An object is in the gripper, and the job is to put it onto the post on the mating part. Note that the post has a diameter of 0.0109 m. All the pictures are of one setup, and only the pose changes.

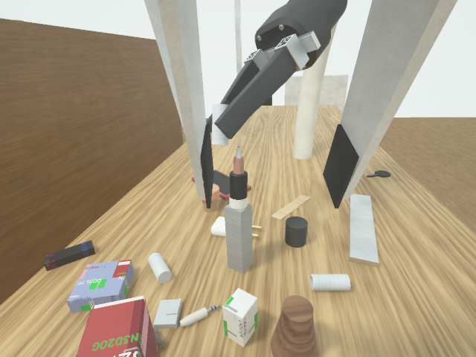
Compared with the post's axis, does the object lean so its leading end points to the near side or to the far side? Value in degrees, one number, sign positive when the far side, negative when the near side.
-13
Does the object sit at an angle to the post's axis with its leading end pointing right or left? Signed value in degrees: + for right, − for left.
-2
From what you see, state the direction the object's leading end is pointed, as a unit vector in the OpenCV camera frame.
[-0.03, 0.99, 0.14]

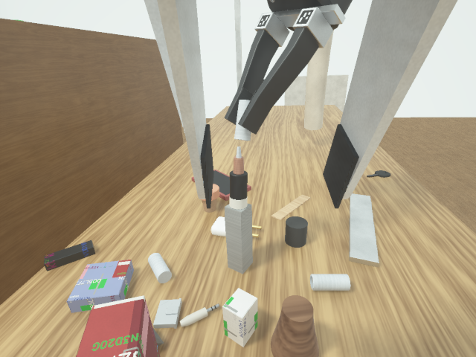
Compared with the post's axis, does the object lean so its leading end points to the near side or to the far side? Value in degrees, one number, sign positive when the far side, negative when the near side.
-13
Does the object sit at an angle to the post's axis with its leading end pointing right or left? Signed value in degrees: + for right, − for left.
-7
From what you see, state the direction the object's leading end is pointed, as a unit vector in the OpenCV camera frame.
[-0.13, 0.98, 0.14]

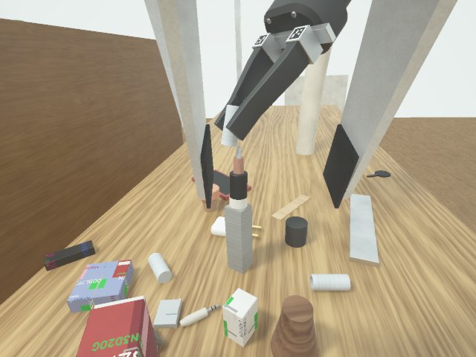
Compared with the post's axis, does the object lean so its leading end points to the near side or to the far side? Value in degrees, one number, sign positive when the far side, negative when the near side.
-3
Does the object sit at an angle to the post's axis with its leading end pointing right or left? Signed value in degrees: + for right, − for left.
-10
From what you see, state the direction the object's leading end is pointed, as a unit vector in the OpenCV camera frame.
[-0.17, 0.94, 0.30]

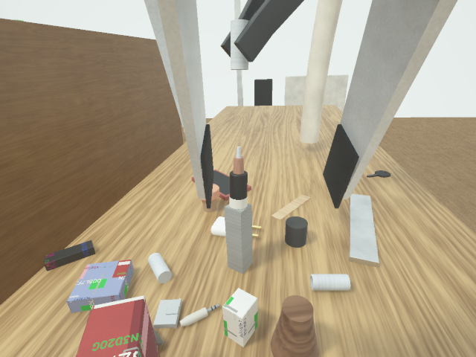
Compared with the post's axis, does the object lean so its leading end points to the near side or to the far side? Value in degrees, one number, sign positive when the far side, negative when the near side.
0
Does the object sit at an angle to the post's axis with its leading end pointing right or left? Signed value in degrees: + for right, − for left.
0
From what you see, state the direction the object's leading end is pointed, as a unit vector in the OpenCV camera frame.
[-0.01, 0.93, 0.36]
